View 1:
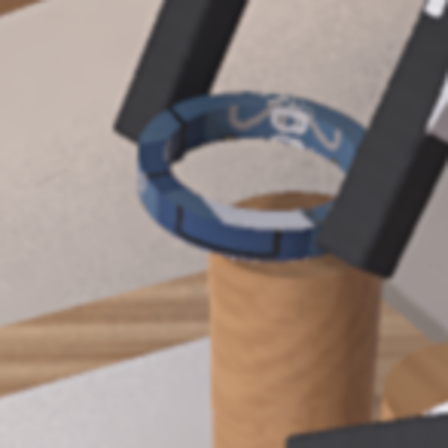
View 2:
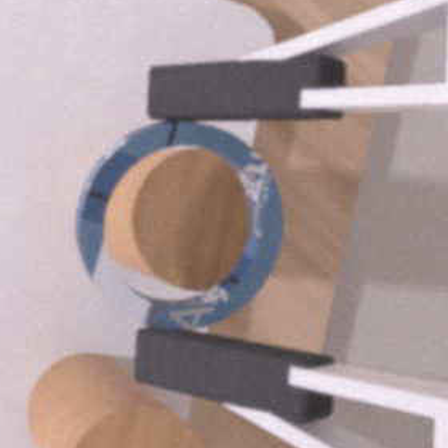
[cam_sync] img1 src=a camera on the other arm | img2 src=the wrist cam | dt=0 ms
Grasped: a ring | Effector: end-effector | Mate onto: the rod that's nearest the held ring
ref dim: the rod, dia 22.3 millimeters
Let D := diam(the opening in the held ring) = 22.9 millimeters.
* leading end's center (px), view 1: [260, 190]
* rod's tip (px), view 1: [297, 233]
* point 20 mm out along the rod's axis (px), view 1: [303, 75]
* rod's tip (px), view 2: [202, 219]
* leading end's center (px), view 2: [175, 222]
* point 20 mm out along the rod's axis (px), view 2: [248, 226]
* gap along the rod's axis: 7.9 mm
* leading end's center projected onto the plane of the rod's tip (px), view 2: [161, 219]
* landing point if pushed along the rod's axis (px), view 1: [259, 250]

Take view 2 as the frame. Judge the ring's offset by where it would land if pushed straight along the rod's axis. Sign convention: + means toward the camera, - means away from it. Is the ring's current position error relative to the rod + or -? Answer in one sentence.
The error is +.

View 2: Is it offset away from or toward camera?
Toward

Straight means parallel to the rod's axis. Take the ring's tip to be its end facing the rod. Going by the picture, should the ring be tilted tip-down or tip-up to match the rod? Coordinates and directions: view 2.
tip-down

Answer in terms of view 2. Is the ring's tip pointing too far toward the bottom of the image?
No

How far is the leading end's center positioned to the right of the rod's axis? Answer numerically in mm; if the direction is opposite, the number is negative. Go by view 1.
-4.7

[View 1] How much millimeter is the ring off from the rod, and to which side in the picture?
4.7 mm to the left
